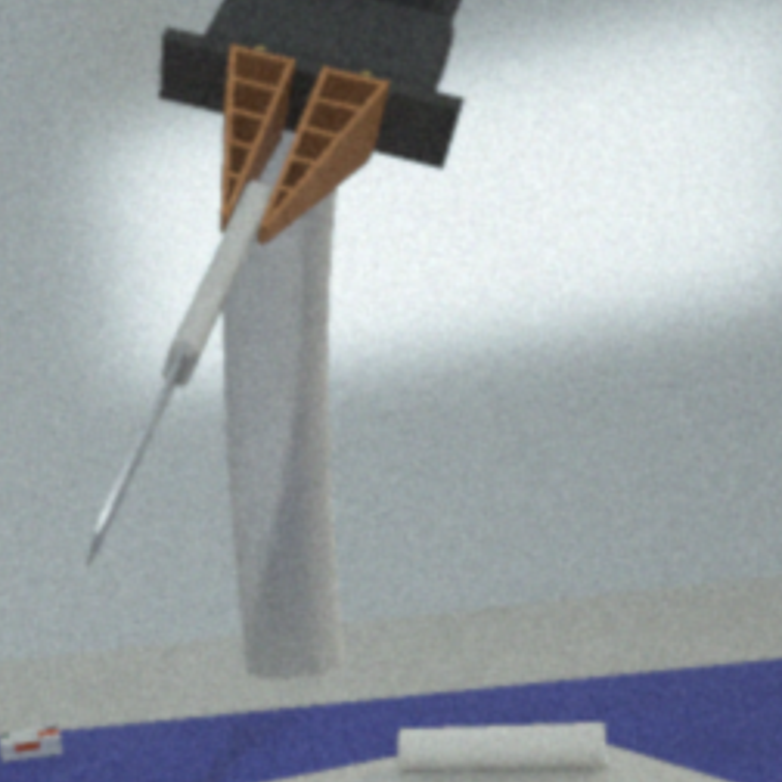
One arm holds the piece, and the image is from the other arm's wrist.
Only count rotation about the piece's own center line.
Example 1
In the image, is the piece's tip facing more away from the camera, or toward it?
toward
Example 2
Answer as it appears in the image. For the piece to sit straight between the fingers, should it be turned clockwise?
no
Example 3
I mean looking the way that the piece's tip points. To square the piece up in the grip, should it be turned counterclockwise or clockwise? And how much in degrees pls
9° clockwise
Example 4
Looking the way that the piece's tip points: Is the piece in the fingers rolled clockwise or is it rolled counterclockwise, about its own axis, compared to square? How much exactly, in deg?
9° counterclockwise
